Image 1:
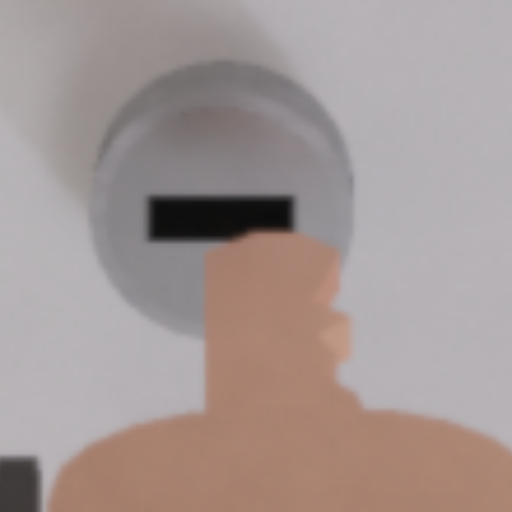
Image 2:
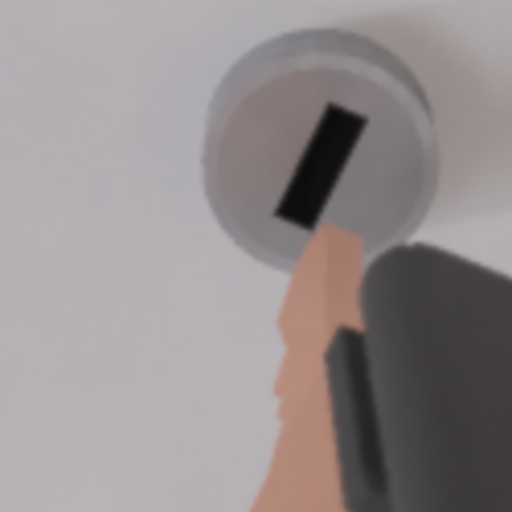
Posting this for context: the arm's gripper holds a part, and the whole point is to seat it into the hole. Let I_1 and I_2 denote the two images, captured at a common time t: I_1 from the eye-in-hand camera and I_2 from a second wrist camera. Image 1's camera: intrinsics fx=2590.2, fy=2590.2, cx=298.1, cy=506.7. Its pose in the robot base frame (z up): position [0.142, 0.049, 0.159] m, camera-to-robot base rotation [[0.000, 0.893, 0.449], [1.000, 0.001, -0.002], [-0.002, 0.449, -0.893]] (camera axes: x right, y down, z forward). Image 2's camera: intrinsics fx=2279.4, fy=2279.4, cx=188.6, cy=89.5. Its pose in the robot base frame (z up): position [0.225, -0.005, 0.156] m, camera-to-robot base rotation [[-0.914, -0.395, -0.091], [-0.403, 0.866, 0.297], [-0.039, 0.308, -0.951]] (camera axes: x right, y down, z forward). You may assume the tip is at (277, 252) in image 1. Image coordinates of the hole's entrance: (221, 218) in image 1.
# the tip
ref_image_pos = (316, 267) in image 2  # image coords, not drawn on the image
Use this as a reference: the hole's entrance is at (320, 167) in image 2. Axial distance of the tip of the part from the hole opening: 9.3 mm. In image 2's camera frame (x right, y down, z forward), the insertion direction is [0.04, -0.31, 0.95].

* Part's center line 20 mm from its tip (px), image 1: (286, 390)
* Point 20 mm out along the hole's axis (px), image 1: (211, 341)
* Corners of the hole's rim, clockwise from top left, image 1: (146, 194), (296, 194), (296, 242), (147, 242)
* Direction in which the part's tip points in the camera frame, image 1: [-0.03, -0.46, 0.89]
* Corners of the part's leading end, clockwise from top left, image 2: (308, 243), (341, 258), (325, 290), (291, 276)
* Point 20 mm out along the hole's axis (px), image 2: (325, 275)
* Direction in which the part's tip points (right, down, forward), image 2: [0.06, -0.33, 0.94]
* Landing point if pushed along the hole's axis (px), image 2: (314, 217)
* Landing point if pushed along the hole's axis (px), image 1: (278, 199)

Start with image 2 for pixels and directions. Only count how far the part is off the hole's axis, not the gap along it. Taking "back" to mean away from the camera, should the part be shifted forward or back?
forward

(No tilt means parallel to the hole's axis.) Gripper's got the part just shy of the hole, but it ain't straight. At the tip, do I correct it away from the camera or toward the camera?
Away

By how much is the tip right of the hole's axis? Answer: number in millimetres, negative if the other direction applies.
-0.5

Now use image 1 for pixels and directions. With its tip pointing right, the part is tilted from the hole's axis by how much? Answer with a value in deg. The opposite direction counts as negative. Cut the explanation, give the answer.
-2.0
